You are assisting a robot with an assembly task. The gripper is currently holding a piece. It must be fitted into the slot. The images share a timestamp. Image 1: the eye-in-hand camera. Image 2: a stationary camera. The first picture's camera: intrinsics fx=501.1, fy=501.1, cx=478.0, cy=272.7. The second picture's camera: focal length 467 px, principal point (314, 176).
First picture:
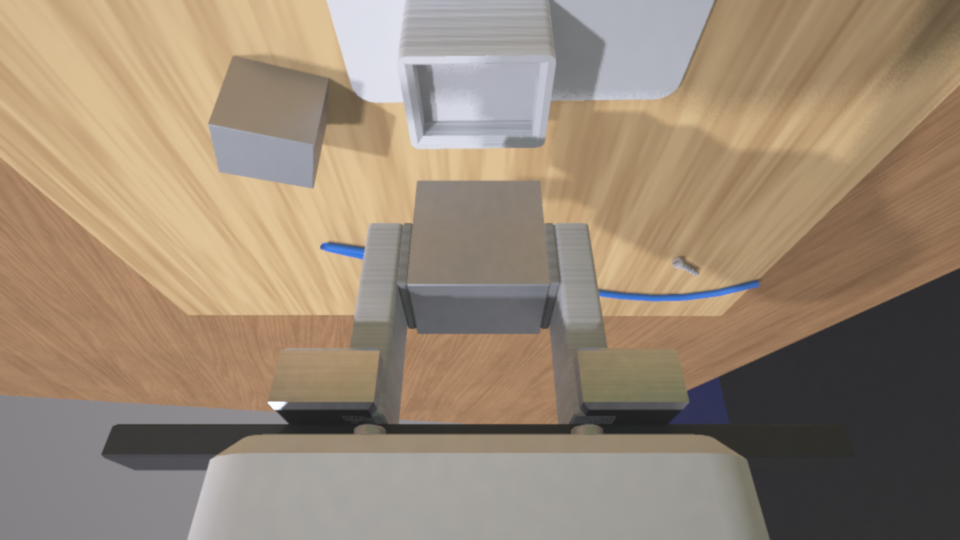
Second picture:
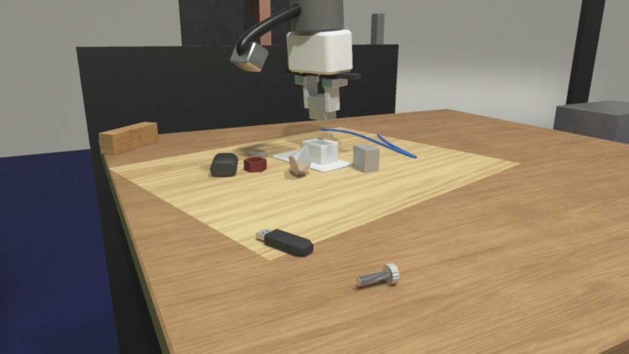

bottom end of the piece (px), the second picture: (322, 118)
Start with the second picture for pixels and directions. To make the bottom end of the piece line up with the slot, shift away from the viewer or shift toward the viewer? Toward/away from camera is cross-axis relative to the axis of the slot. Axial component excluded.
toward
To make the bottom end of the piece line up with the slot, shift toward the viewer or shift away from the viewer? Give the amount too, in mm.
4 mm toward
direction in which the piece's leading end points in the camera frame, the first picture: [0.00, -0.82, 0.57]
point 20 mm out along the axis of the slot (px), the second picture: (320, 127)
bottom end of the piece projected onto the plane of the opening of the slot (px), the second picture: (322, 141)
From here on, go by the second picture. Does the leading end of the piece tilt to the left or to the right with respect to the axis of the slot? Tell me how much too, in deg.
4 degrees right
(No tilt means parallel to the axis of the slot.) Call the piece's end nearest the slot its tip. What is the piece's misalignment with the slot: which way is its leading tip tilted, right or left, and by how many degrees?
Right, 4 degrees
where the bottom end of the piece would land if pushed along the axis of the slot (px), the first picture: (478, 121)
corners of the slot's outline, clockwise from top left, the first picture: (412, 69), (540, 67), (532, 138), (422, 140)
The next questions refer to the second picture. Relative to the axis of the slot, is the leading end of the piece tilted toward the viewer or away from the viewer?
away
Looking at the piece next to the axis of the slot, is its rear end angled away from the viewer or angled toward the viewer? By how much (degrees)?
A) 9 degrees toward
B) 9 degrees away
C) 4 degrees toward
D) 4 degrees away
C
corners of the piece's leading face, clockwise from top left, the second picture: (309, 118), (321, 115), (336, 118), (324, 121)
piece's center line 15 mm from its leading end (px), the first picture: (478, 257)
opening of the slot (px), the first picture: (477, 106)
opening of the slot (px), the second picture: (320, 141)
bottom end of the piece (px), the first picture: (478, 209)
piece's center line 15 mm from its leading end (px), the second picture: (322, 107)
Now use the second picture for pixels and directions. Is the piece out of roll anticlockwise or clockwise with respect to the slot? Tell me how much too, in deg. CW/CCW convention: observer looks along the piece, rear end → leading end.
1 degree clockwise
